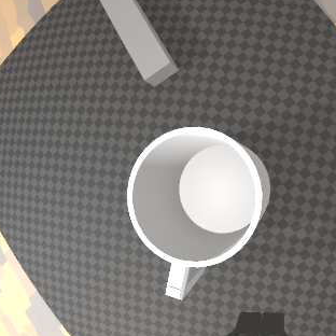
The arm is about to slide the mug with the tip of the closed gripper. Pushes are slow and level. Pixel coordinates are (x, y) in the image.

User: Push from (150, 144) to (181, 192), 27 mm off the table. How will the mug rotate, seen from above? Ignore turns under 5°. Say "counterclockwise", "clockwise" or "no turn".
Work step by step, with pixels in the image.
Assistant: In the image, it goes mostly down.
The center of mass is at (209, 200). Projected to the push's height, it's at (213, 198).
The push's line passes left of the center of mass.
Pushing down, left of the center of mass, turns it counterclockwise.
Answer: counterclockwise
